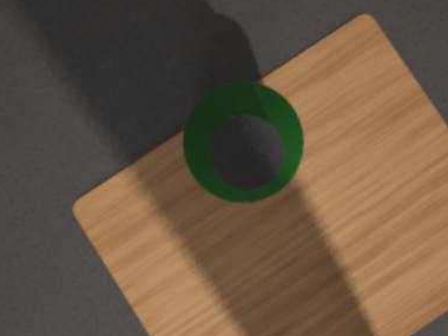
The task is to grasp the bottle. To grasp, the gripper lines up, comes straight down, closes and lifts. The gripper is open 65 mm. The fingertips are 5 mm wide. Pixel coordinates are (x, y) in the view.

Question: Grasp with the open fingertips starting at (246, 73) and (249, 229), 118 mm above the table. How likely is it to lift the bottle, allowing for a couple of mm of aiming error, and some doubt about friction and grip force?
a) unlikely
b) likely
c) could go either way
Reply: b
